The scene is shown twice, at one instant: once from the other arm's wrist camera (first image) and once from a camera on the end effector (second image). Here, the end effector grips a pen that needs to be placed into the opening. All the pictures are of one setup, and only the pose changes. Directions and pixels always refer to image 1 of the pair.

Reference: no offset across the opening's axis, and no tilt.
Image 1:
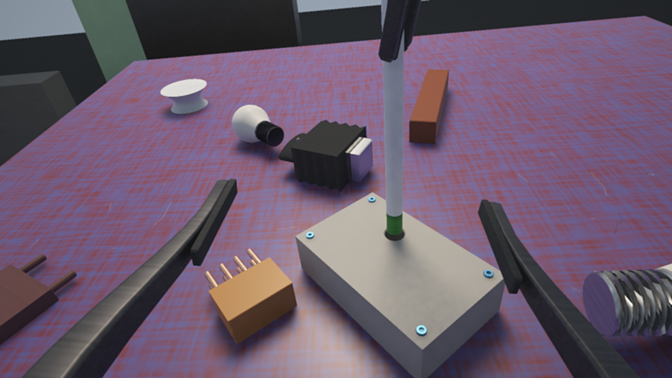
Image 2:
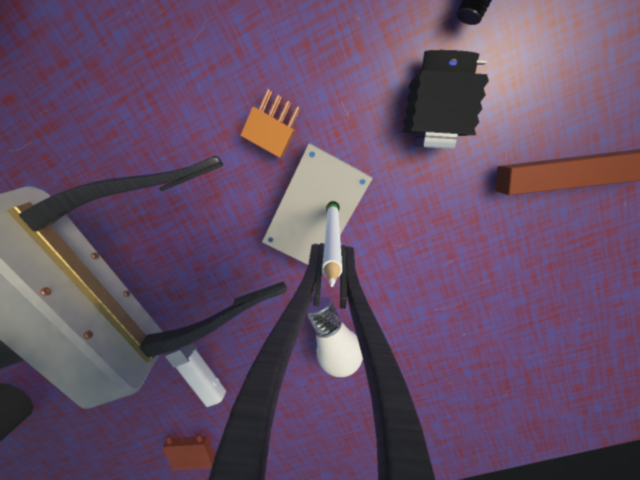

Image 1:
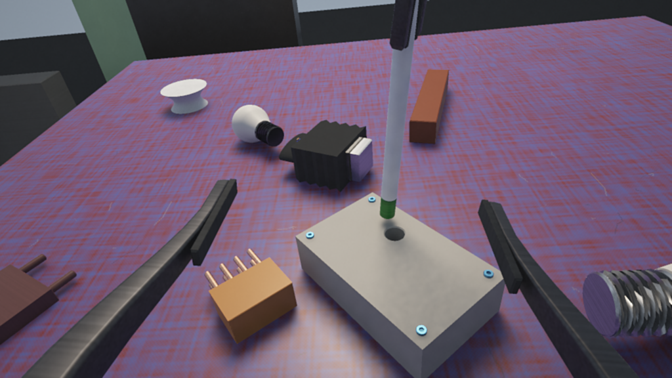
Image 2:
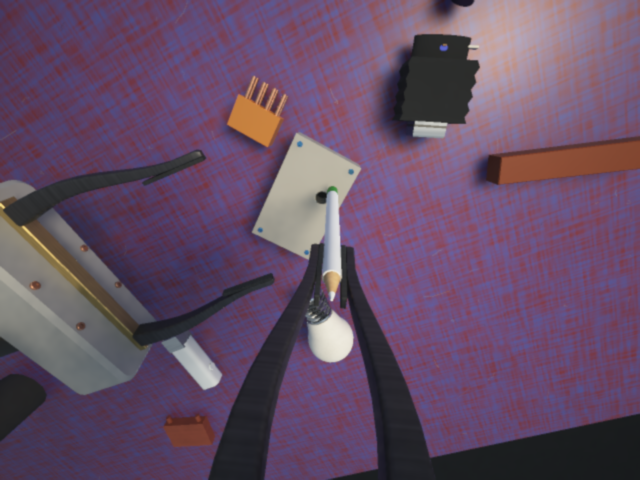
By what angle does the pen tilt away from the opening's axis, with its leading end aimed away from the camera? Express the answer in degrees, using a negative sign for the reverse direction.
2
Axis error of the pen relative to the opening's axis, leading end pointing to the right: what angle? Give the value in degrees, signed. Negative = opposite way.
-5
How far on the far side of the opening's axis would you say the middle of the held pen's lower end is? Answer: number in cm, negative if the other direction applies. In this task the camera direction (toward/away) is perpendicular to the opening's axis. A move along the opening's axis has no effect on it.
1.0

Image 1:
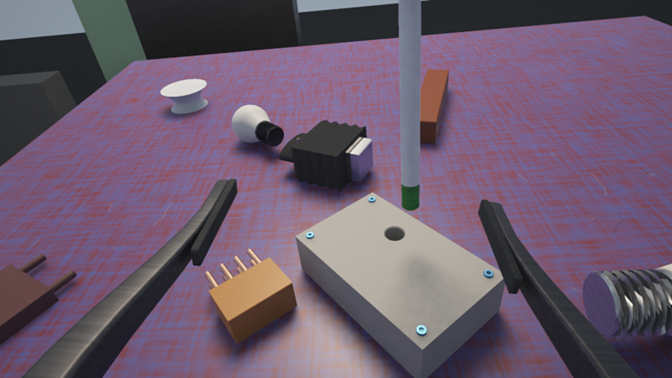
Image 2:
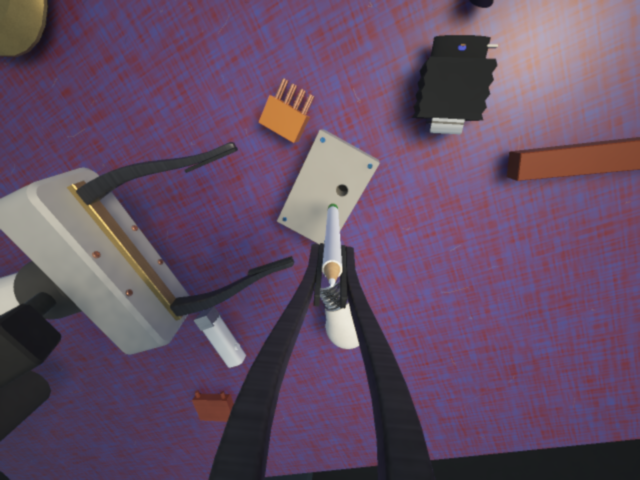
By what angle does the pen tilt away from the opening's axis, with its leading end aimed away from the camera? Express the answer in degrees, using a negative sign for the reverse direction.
-7
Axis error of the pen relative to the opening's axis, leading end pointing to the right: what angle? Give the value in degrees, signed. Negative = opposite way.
1
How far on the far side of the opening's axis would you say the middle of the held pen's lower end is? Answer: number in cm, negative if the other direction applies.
-0.7

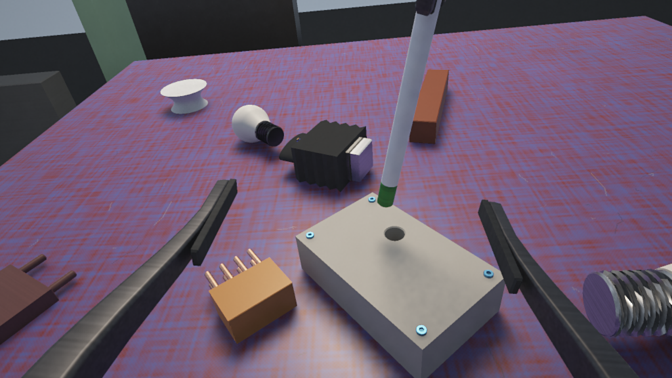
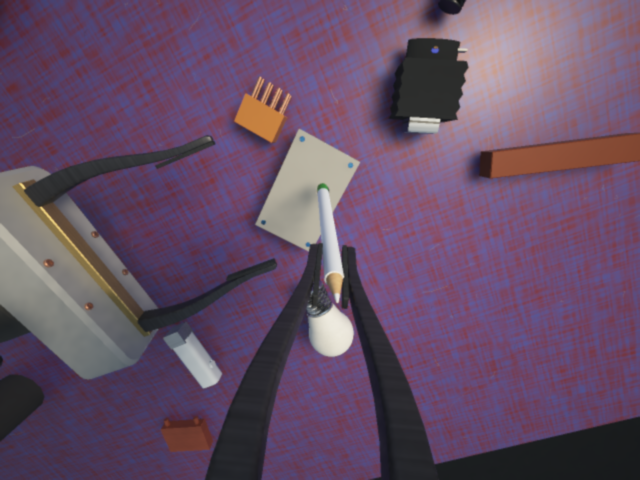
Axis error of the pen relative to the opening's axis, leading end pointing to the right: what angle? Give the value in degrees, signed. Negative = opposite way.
-11
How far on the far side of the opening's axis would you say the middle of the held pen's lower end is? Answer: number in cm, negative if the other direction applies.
0.2

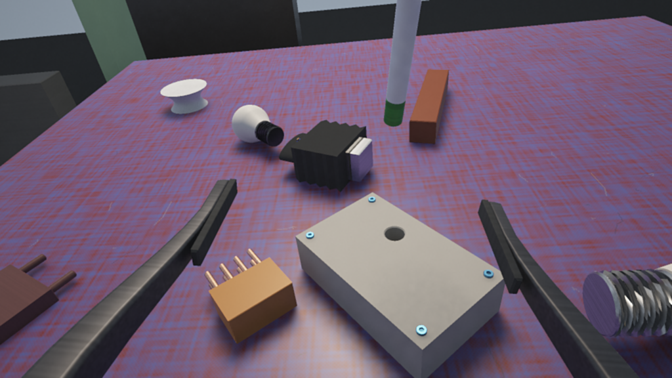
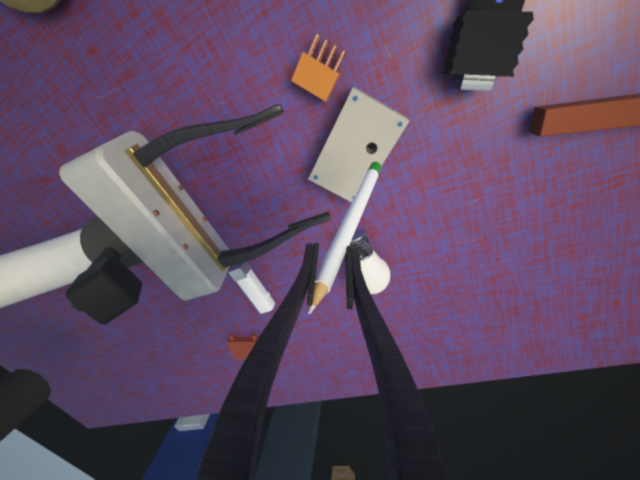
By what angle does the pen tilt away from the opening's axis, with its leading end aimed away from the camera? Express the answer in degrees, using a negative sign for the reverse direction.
14
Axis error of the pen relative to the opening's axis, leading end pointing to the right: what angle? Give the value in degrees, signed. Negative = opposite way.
-6
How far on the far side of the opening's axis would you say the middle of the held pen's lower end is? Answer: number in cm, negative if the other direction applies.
0.3

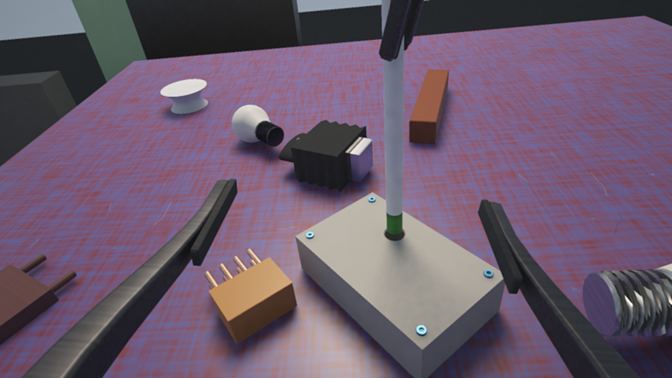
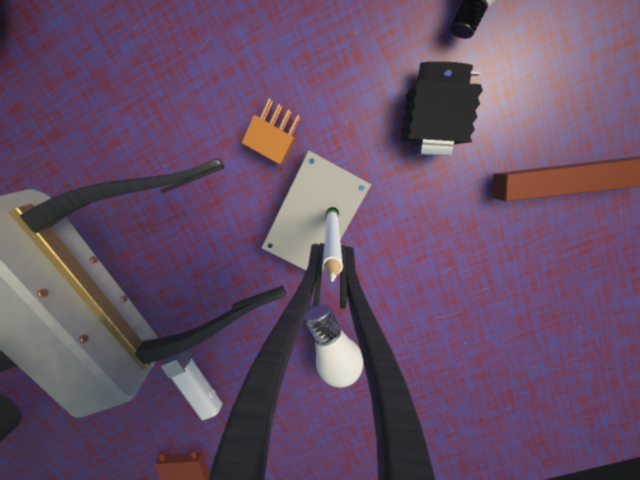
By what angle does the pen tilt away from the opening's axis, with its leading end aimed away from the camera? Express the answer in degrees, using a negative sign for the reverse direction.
0
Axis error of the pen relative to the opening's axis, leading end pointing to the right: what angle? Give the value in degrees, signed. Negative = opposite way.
0
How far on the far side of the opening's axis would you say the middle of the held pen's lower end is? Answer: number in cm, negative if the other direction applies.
0.0
